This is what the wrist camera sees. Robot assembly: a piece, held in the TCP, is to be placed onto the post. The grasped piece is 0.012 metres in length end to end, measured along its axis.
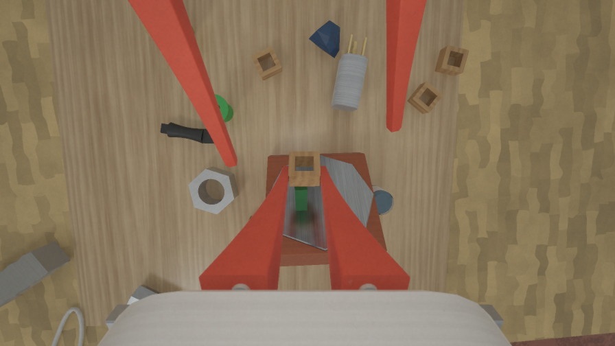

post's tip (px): (300, 184)
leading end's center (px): (304, 174)
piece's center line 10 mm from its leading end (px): (304, 165)
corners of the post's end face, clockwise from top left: (294, 179), (306, 179), (307, 189), (294, 190)
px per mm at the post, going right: 1.4
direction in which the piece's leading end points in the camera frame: [0.01, 0.61, 0.80]
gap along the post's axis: 0.6 mm
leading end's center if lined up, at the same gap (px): (300, 184)
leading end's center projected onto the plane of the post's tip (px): (304, 174)
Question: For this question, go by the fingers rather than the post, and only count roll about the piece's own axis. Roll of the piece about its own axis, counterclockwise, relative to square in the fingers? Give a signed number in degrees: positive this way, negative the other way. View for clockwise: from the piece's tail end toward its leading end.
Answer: 0
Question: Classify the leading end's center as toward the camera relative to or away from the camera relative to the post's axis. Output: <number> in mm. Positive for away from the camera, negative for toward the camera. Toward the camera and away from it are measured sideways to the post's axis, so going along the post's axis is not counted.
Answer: 8.5
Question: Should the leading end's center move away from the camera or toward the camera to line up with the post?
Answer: toward
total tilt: 2°
